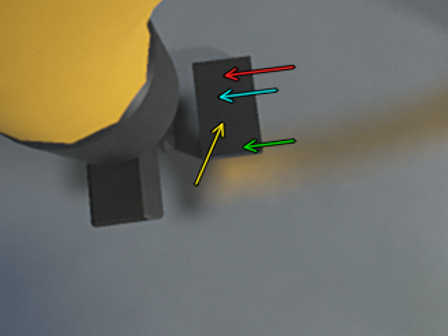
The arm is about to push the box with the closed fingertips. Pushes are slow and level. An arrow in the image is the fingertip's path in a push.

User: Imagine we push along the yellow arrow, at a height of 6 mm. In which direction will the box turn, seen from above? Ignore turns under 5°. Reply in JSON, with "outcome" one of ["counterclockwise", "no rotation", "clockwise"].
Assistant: {"outcome": "no rotation"}

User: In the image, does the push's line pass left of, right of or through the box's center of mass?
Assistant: Through it

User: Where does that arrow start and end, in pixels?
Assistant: From [196, 184] to [222, 124]
